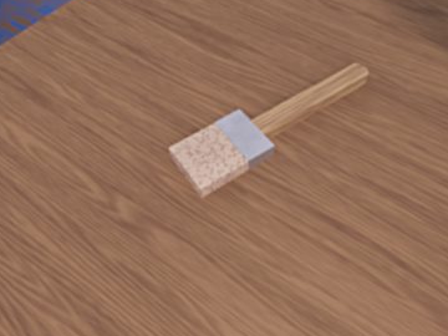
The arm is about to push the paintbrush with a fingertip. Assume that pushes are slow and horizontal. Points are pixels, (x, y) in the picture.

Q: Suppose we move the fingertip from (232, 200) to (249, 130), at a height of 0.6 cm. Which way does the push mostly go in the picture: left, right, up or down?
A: up

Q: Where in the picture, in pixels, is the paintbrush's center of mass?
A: (261, 128)

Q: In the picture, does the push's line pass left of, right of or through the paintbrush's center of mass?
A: Left of it

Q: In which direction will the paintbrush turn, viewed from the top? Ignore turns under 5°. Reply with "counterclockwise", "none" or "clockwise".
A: clockwise
